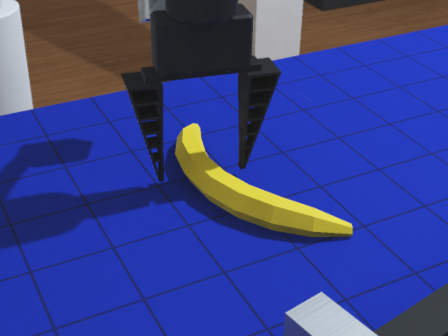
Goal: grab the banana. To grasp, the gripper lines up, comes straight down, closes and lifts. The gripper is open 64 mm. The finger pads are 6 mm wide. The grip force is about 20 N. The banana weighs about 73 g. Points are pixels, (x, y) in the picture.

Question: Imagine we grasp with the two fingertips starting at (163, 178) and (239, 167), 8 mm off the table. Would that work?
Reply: Yes
